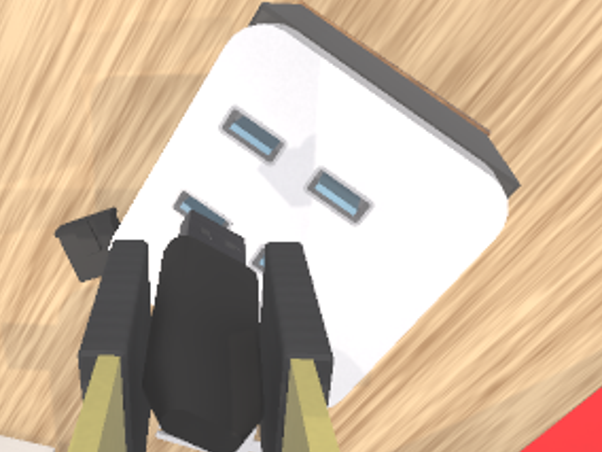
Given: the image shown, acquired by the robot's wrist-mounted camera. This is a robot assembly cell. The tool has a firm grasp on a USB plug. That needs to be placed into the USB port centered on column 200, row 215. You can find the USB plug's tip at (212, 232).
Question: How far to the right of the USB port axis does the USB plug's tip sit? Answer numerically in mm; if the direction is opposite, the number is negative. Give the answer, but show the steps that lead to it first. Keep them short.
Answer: Leading end at (212, 232), USB port at (200, 215)
Gap along the axis ≈ 17.5 mm
Pushed straight in, it lands at (233, 207)
Its miss has a component of 32.3 px to the right
Scale that way ≈ 4.57 px/mm
Offset = 32.3 / 4.57 = 7.1 mm
So: 7.1
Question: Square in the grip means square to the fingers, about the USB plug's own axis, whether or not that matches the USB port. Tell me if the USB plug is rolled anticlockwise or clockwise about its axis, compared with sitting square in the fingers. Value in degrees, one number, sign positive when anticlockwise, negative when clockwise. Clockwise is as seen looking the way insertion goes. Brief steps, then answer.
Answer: Across its leading end, its midline runs from (185, 217) to (239, 246)
Square in the fingers, that would run from (180, 231) to (244, 232)
So it's rolled about 30° clockwise
So: -30
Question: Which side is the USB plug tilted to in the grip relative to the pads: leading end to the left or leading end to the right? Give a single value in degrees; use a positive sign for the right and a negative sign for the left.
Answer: 2
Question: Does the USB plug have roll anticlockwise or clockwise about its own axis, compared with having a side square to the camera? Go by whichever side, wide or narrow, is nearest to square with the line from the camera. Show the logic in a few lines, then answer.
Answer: Across its leading end, its midline runs from (185, 217) to (239, 246)
Square to the camera, that would run from (180, 230) to (244, 233)
So it's rolled about 29° clockwise
So: Clockwise
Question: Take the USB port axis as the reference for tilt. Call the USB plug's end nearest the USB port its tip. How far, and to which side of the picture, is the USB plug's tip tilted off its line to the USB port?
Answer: 13° to the left
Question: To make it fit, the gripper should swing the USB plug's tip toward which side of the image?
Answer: Right
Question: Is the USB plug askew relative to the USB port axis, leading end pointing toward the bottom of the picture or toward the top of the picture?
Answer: Up
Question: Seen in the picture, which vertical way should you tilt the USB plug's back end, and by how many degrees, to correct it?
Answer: Up, 13°
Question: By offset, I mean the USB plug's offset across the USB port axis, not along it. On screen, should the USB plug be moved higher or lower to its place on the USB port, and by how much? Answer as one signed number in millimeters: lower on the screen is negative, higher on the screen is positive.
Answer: -2.2 mm
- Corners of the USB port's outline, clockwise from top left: (182, 189), (230, 223), (218, 240), (171, 207)
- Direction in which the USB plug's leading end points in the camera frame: [0.06, -0.60, 0.80]
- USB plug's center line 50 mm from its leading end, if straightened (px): (111, 351)
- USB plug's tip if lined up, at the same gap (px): (176, 240)
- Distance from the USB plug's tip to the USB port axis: 7.4 mm
